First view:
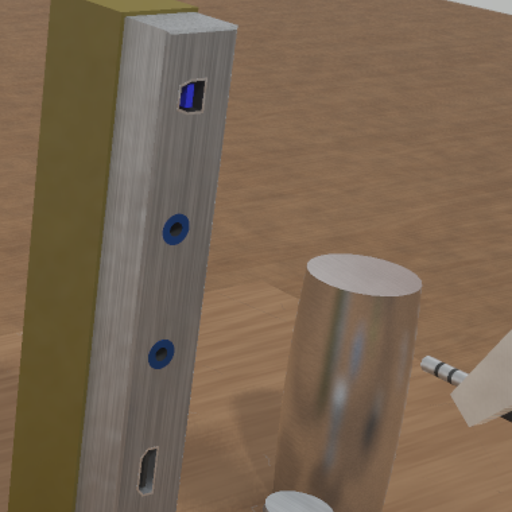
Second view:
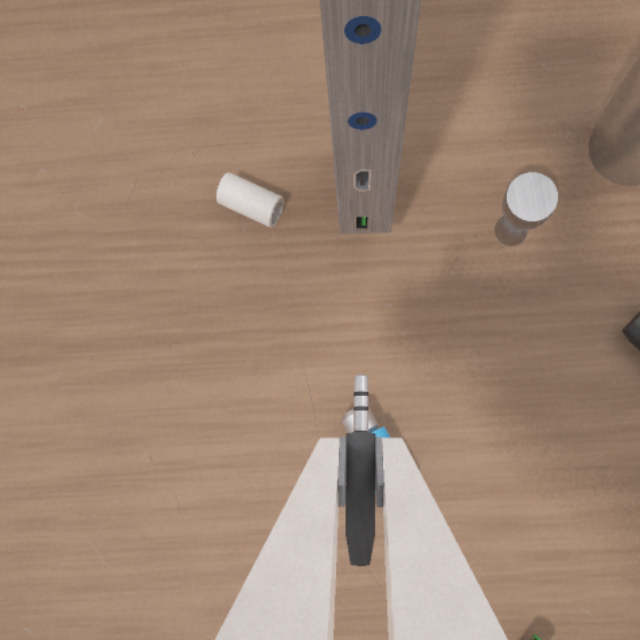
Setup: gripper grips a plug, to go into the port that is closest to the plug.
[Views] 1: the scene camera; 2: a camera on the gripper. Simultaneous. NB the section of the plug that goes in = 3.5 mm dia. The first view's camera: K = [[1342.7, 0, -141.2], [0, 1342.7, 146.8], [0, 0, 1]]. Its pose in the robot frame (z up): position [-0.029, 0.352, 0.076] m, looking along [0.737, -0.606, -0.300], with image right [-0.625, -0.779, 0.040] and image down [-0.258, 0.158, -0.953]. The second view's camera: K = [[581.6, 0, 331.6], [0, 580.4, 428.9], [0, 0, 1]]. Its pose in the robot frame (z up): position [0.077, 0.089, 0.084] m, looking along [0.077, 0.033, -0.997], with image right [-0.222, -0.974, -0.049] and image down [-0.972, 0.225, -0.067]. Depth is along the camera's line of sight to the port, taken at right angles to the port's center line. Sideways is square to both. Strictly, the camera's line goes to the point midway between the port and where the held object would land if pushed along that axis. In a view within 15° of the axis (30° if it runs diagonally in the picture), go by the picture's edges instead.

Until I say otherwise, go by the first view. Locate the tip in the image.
[424, 362]
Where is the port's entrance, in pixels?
[176, 229]
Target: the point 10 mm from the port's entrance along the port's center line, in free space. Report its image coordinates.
[199, 242]
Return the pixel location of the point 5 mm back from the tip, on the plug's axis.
[443, 371]
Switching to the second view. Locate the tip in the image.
[361, 375]
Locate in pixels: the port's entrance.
[362, 30]
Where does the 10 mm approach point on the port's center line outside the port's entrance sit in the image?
[362, 68]
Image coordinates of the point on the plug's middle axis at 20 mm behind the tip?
[360, 459]
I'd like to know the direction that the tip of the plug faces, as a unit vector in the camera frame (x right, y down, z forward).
[0.01, -0.99, 0.12]
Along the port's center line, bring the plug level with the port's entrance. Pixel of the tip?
[361, 29]
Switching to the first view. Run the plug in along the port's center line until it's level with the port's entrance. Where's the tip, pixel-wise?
[174, 228]
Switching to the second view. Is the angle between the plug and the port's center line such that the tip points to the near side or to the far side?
far side
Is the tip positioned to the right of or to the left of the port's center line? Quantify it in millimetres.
0 mm
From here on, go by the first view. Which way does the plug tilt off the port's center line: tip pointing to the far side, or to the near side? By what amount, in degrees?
2° to the far side
